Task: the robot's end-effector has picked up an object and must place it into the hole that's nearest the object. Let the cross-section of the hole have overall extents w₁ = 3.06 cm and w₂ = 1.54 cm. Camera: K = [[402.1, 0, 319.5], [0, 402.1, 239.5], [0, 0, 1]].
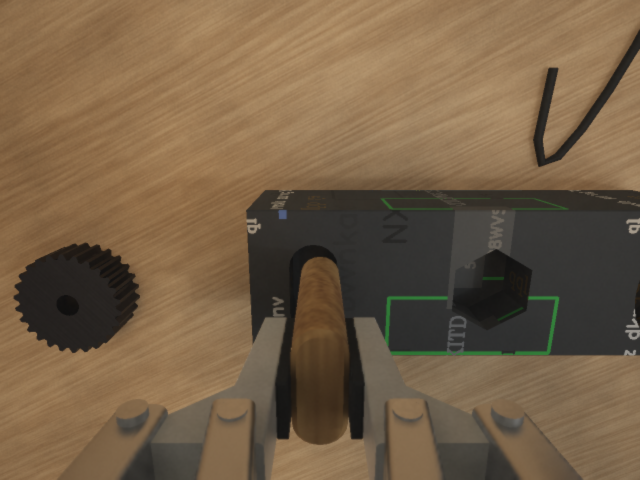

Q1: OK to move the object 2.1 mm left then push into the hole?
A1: Yes. It's already straight, so go ahead.
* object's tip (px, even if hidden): (320, 296)
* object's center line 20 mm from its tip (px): (320, 326)
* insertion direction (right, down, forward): [0.00, -0.26, 0.97]
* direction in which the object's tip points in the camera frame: [0.00, -0.26, 0.97]
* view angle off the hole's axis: 22°
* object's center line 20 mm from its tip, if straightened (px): (320, 326)
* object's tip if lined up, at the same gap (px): (313, 294)
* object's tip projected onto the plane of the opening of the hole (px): (320, 293)
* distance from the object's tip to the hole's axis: 2.2 mm
